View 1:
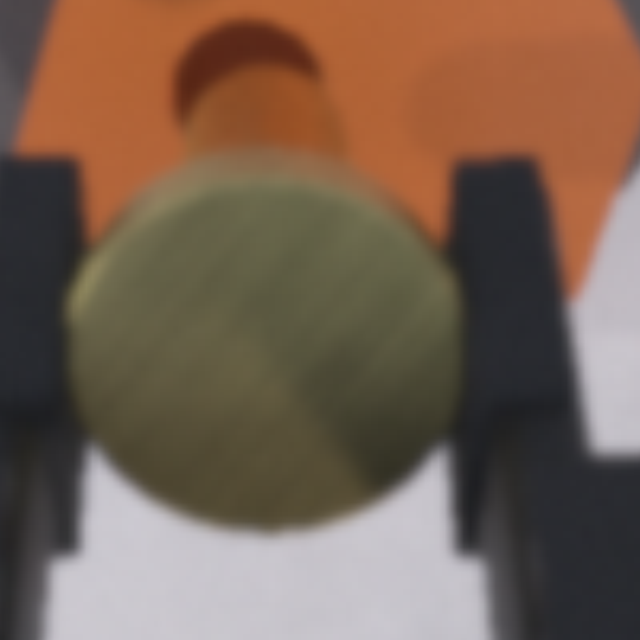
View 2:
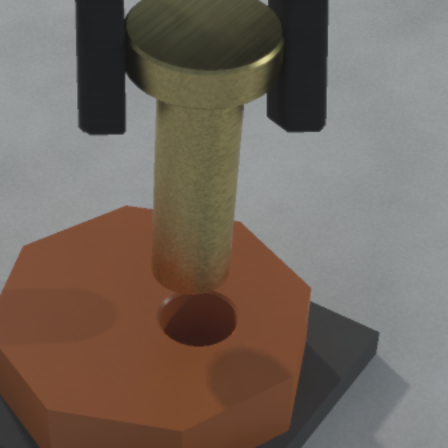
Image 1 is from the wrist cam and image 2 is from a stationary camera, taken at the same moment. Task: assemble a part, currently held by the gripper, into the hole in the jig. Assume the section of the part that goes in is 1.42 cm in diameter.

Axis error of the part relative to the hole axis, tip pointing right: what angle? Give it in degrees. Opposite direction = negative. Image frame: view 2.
-1.7
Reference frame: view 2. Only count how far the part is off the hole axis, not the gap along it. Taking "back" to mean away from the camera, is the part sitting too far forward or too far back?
too far back
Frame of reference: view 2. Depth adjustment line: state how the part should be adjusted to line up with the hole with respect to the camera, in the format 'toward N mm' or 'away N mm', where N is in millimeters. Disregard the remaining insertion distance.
toward 1.5 mm
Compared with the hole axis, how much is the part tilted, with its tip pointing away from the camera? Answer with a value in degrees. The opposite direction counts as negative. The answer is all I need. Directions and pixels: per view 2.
1.4
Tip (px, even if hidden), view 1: (266, 139)
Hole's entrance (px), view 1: (248, 92)
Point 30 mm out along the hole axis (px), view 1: (254, 196)
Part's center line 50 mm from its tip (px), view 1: (266, 357)
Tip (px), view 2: (190, 272)
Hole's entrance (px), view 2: (198, 316)
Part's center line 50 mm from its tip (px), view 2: (204, 35)
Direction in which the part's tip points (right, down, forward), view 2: [-0.05, 0.72, 0.69]
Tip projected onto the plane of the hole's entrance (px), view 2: (189, 311)
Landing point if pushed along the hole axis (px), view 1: (263, 108)
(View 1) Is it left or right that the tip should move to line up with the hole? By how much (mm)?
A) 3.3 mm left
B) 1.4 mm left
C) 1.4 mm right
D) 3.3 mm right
B
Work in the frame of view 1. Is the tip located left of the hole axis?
No
